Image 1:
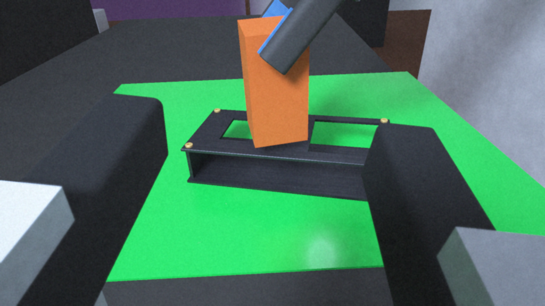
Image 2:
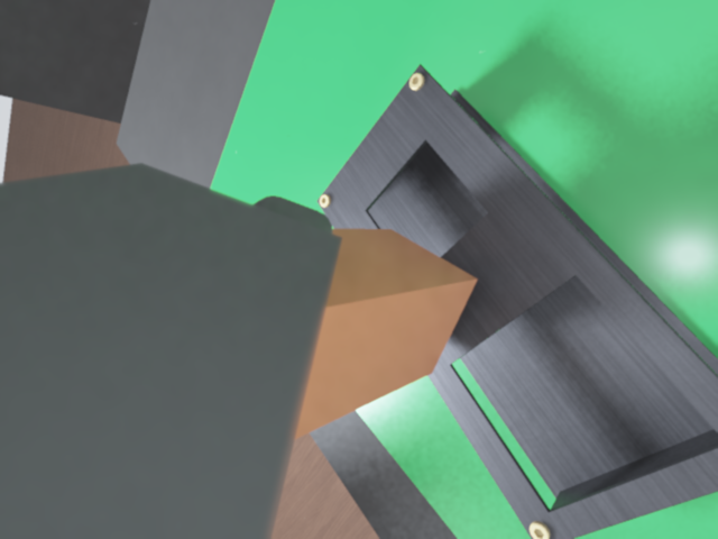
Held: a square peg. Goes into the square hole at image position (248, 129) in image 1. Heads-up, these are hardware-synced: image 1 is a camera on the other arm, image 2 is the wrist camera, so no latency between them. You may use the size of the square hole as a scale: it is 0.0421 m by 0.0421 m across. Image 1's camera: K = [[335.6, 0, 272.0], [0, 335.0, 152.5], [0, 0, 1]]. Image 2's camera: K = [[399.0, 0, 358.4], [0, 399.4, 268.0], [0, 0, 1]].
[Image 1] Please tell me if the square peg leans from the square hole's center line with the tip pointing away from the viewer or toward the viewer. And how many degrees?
away, 4°
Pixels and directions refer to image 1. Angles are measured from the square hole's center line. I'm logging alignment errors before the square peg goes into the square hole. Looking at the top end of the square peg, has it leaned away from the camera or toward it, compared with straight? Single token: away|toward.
toward
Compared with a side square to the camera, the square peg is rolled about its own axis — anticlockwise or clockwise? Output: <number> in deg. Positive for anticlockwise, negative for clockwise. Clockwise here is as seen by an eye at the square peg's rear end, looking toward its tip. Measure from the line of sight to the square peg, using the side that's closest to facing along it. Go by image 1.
10
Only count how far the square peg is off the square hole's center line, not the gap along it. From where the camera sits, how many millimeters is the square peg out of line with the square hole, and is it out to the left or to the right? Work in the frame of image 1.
24 mm, to the right
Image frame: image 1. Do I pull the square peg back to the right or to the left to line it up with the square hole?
left
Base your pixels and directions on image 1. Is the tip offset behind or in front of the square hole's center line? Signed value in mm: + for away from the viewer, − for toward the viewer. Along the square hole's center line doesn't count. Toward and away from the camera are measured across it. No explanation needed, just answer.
-27
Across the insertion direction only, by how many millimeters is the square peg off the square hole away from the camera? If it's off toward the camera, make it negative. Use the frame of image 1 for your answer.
-27 mm
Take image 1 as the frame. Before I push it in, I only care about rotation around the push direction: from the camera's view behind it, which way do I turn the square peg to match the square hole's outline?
Clockwise
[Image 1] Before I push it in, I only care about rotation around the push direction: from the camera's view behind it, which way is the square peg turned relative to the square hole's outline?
Counterclockwise
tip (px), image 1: [276, 130]
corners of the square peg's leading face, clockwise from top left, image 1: [247, 121], [294, 114], [307, 140], [255, 147]
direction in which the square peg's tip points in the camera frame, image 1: [0.04, 0.81, 0.58]
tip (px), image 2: [411, 299]
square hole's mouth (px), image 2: [419, 211]
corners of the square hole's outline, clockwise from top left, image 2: [425, 139], [488, 212], [414, 281], [365, 210]
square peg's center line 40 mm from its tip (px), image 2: [339, 314]
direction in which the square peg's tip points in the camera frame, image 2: [0.67, -0.07, 0.74]
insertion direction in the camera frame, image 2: [0.64, -0.02, 0.77]
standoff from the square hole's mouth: 12 mm
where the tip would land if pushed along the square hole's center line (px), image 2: [427, 296]
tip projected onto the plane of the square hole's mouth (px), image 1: [276, 143]
